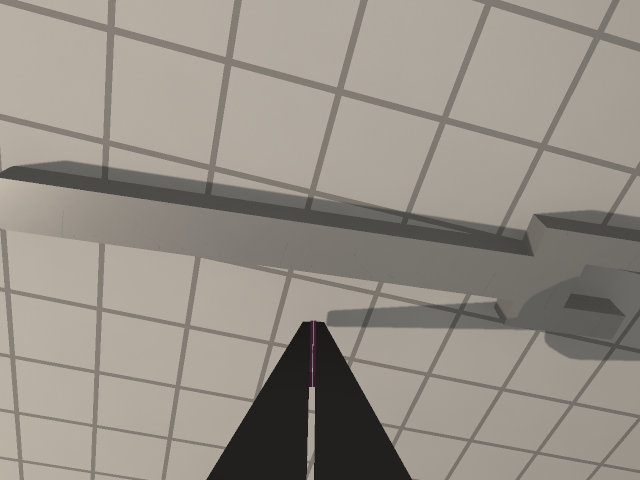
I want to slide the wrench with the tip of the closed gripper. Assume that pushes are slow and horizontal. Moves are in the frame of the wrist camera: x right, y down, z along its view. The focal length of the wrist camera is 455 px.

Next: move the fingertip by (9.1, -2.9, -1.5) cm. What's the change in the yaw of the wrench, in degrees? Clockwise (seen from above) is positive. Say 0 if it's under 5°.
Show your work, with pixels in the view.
The push goes from (313, 327) to (577, 253).
In the view, it goes mostly right.
The center of mass is at (359, 248).
The push's line passes below the center of mass.
Pushing right, below the center of mass, turns it counterclockwise.
Answer: -12

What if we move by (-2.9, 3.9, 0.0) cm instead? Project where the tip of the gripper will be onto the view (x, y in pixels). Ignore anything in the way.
(237, 431)

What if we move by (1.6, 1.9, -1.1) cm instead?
(358, 387)

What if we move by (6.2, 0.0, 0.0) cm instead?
(478, 327)

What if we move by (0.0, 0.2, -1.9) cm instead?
(312, 343)

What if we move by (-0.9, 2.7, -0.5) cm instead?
(287, 404)
